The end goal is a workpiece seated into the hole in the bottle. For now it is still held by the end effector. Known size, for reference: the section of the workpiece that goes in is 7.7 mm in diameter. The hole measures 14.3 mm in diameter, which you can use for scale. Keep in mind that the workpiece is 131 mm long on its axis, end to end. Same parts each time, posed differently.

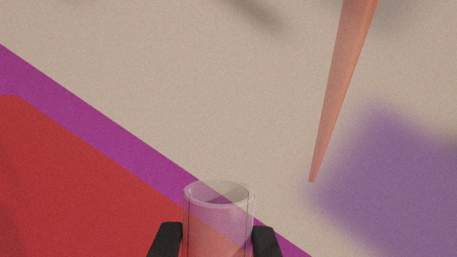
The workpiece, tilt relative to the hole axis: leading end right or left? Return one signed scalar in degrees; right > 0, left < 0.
-6.7
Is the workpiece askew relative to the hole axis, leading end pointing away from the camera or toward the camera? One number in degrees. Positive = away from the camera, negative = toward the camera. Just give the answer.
9.7
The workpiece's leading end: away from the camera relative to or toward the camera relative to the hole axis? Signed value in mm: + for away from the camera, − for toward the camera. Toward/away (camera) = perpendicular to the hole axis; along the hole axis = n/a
7.2
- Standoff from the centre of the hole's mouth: 2.0 mm

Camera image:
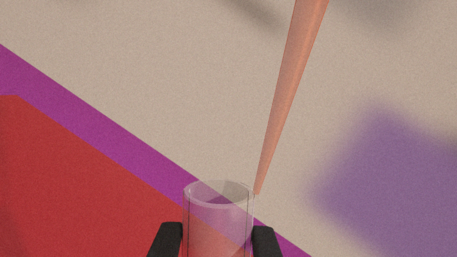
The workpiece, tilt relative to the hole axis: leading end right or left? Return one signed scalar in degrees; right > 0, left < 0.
-12.0
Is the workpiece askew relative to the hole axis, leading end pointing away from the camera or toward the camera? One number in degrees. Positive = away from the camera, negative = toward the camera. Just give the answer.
-4.6
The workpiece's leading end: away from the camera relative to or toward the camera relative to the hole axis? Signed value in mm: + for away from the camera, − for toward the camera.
-0.7
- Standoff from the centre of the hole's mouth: 0.3 mm

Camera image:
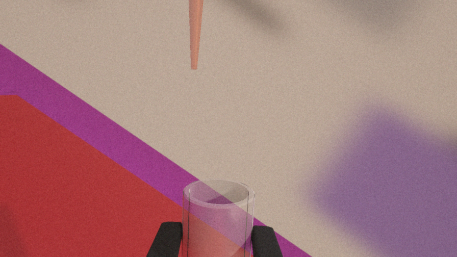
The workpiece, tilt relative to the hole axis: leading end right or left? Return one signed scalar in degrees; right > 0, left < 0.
0.0
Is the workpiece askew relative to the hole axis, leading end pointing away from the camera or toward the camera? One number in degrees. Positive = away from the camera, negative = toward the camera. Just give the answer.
0.0
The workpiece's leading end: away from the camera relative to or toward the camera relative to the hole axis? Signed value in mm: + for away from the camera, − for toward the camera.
12.5
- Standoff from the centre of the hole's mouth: 27.5 mm

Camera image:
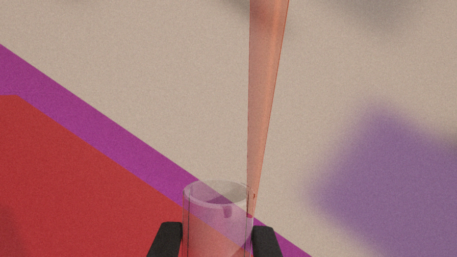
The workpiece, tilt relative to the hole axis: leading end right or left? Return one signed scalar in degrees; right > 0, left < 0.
-0.8
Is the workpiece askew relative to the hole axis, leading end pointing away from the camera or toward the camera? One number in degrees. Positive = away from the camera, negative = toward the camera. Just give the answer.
6.2
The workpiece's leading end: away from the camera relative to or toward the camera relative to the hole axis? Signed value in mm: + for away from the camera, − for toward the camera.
-12.9
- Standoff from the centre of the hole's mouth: 0.6 mm

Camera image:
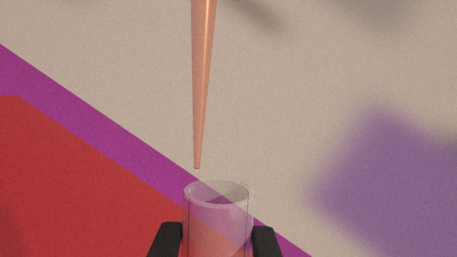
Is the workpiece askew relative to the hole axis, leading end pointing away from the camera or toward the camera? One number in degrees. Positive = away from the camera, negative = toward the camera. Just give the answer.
-11.7
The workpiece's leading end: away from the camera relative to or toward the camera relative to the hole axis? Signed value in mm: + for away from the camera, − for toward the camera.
10.9
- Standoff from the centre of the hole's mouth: 1.6 mm
